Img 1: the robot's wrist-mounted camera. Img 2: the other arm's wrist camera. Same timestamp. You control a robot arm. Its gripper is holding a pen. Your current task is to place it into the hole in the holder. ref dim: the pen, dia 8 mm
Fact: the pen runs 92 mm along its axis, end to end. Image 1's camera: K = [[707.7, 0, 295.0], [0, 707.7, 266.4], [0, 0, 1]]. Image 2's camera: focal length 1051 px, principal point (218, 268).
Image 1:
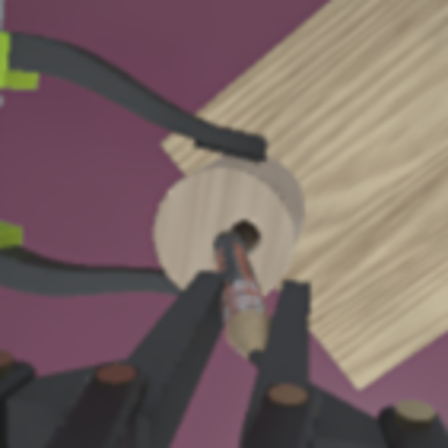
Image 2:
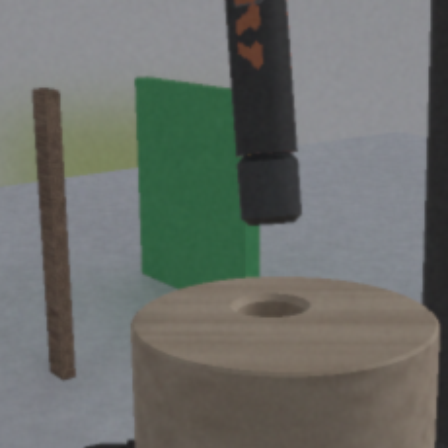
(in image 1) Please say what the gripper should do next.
Tilt the pen's tail end 12° left, pivoting on its leading end. Move the pen 0.24 cm right. Then guide it straight in.
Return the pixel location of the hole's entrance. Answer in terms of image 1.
(243, 236)
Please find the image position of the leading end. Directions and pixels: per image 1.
(228, 244)
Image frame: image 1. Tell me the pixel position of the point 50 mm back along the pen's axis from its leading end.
(239, 291)
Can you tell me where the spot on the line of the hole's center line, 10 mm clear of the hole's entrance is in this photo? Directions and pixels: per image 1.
(238, 243)
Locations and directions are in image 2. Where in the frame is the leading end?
(271, 224)
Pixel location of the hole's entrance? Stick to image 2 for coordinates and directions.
(270, 305)
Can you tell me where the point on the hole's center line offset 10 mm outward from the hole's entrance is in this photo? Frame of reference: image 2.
(270, 233)
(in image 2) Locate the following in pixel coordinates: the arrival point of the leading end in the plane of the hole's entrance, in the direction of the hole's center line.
(272, 310)
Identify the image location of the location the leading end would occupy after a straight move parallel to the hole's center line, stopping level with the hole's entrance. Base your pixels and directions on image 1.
(235, 235)
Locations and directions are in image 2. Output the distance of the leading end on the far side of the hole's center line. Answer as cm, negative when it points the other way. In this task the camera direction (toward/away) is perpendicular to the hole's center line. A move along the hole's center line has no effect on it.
-0.24
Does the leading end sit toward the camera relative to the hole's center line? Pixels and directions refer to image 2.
Yes
